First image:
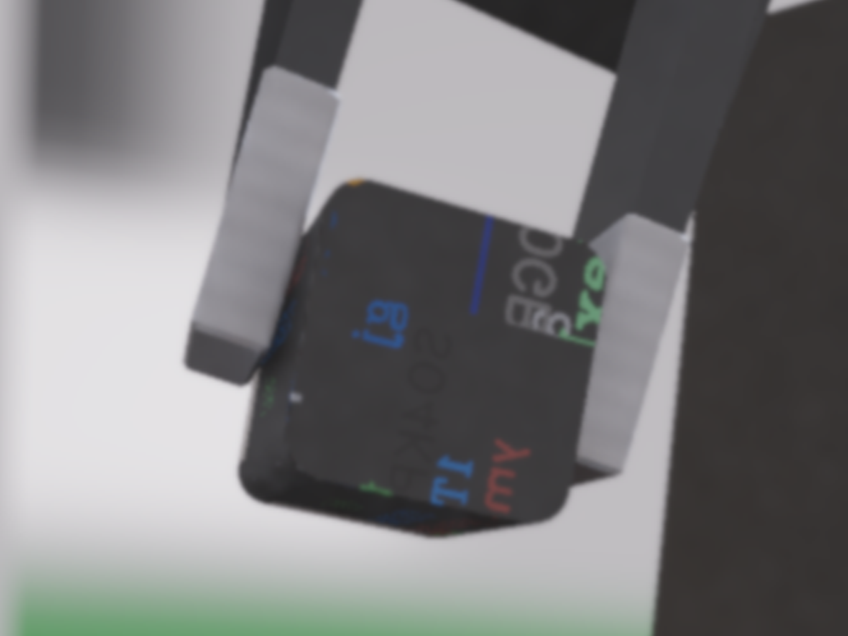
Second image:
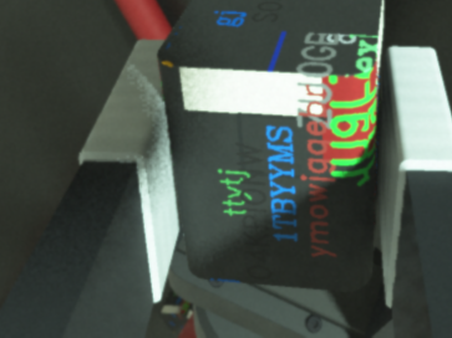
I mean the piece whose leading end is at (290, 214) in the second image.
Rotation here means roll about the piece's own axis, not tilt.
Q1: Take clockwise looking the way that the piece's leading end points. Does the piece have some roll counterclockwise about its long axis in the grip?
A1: No

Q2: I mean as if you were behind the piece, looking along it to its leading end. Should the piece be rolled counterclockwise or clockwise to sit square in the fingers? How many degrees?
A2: 6.4 degrees counterclockwise

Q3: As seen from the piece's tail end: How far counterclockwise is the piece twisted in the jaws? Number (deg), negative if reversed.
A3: -6.4

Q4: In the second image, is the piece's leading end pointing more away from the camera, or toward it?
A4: Away
